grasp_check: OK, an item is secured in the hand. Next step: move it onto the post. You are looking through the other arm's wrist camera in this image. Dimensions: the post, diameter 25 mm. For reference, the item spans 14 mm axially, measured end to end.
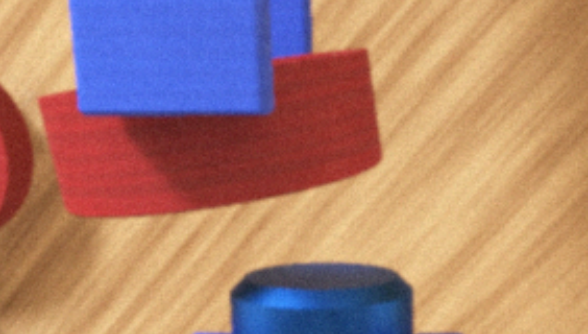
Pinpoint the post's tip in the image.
(321, 274)
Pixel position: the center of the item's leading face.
(227, 181)
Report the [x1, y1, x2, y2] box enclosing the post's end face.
[243, 262, 398, 289]
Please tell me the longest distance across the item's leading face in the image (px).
320
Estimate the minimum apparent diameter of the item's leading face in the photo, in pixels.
43
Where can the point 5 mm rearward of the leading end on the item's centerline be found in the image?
(220, 144)
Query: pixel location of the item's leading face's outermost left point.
(69, 206)
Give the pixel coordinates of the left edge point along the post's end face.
(243, 276)
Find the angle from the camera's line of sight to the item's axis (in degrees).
82.5
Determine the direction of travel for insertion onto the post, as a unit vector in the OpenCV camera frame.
[0.00, 0.96, 0.30]
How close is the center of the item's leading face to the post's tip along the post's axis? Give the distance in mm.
12 mm
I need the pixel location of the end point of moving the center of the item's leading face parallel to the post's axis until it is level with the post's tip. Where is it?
(231, 267)
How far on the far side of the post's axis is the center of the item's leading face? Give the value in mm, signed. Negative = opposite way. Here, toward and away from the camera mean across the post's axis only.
7
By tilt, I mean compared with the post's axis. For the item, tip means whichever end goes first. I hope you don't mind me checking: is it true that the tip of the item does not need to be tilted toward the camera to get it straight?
No
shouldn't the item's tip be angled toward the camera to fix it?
yes
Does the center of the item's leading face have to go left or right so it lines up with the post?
Right
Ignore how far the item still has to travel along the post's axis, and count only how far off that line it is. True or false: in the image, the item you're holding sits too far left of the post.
True
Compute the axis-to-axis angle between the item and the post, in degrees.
8.6
